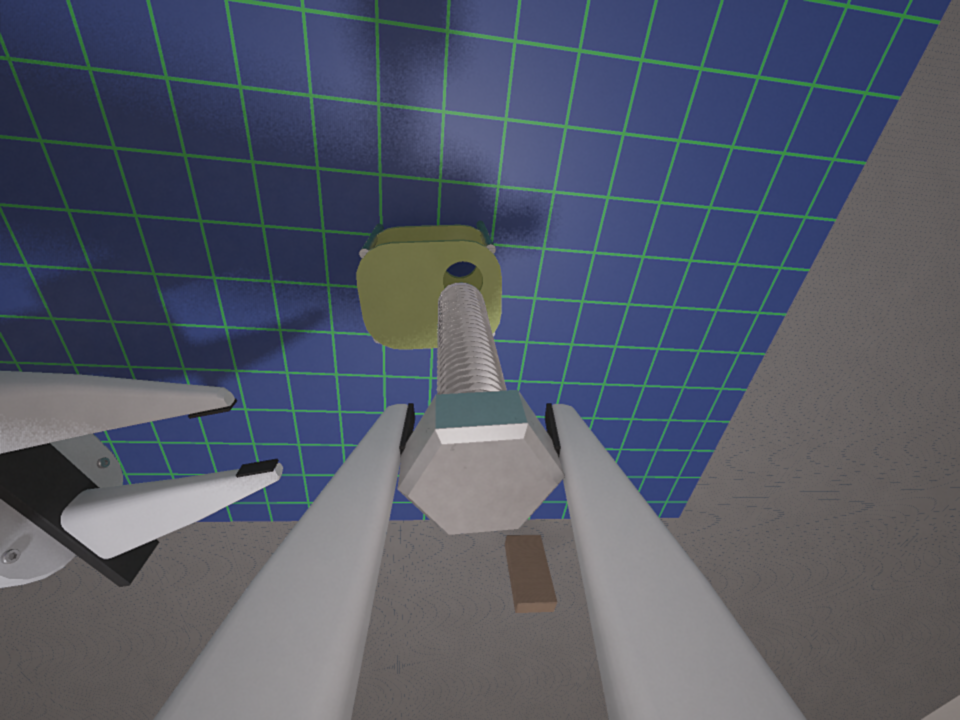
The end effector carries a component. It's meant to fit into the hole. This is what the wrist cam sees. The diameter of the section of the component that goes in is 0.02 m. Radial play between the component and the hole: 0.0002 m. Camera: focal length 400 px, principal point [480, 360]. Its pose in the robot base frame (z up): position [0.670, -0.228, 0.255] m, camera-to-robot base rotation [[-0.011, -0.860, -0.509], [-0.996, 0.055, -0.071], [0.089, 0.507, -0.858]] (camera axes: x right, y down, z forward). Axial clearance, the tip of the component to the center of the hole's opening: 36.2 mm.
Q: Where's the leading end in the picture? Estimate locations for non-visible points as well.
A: [460, 303]
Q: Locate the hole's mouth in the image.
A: [463, 281]
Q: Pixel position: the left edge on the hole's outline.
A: [443, 283]
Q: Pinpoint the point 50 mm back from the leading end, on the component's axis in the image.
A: [468, 365]
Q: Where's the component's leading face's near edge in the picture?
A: [458, 283]
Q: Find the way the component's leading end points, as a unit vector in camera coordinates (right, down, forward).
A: [-0.09, -0.51, 0.86]
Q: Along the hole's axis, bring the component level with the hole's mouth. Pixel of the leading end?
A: [457, 276]
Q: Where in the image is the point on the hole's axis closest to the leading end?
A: [467, 309]
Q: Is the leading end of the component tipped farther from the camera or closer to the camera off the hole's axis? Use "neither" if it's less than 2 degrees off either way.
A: neither
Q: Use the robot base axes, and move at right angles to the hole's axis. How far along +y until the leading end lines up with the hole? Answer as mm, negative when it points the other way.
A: -3
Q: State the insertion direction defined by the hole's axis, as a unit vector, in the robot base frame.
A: [0.00, 0.00, -1.00]
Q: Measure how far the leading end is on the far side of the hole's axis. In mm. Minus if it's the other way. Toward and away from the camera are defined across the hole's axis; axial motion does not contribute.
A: -3
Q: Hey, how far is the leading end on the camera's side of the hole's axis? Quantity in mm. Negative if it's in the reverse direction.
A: 3
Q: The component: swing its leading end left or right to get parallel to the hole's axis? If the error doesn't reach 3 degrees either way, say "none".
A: none
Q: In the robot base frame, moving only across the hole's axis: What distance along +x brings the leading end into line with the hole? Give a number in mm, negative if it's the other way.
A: -3
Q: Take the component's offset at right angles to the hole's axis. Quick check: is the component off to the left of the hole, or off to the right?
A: It's off to the left.
